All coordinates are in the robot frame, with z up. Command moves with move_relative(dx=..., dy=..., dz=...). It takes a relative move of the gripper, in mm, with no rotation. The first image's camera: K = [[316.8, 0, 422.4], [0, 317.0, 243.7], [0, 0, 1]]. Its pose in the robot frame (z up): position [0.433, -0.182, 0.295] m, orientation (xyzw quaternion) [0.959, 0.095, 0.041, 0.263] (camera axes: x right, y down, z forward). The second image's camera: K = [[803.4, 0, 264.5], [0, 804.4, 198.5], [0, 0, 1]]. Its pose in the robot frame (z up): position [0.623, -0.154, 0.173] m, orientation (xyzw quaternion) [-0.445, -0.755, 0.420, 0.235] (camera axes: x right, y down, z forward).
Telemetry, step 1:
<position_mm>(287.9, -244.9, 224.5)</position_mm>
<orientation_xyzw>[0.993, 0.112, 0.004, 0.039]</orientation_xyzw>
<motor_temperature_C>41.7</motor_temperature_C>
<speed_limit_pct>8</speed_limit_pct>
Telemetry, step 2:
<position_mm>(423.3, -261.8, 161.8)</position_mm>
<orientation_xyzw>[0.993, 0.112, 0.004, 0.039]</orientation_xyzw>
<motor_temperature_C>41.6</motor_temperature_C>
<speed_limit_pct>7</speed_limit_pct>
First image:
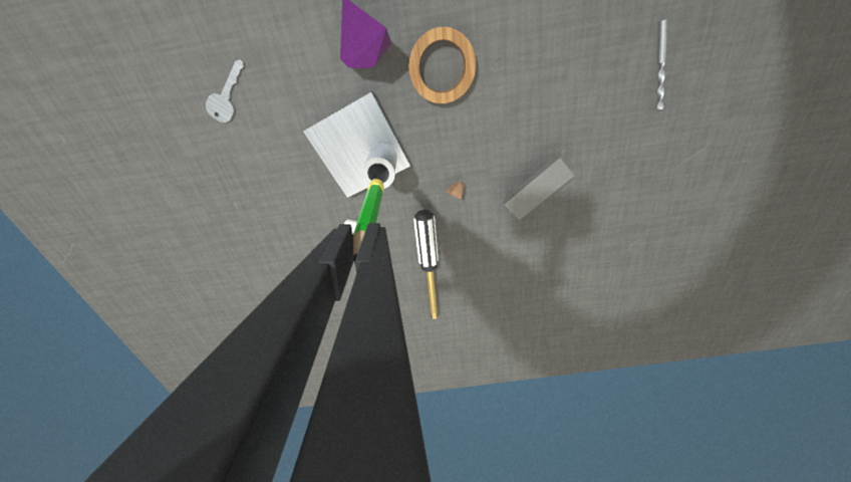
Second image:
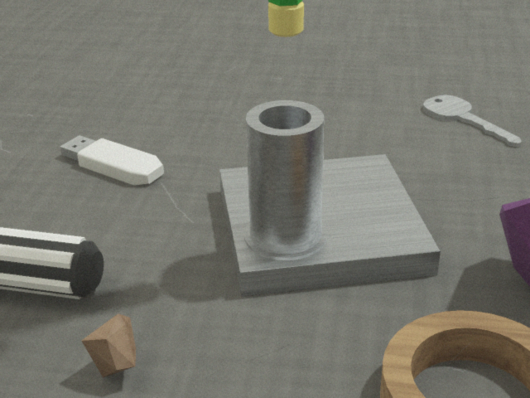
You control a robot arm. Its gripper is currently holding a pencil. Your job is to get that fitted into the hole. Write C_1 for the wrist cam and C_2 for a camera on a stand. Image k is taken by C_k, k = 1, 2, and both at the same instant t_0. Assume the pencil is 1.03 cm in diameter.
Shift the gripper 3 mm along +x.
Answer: move_relative(dx=3.0, dy=0.0, dz=0.0)

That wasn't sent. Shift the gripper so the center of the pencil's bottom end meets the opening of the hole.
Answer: move_relative(dx=-1.3, dy=-1.3, dz=-28.9)
